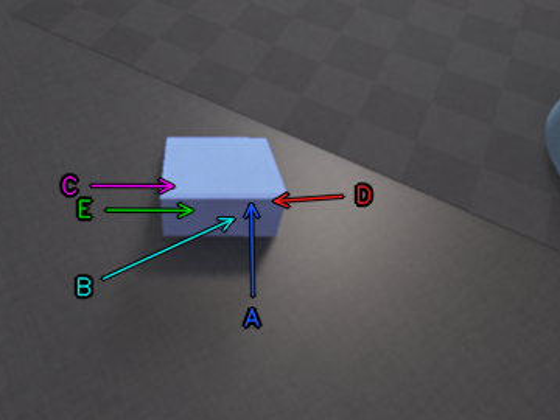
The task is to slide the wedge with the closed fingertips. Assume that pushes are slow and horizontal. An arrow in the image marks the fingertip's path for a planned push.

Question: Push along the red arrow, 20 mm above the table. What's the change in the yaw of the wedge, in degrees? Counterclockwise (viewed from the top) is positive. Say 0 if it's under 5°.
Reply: -13

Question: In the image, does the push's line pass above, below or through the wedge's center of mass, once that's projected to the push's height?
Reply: Below it

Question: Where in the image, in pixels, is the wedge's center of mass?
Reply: (219, 185)

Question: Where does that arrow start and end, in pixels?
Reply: From (342, 196) to (275, 201)
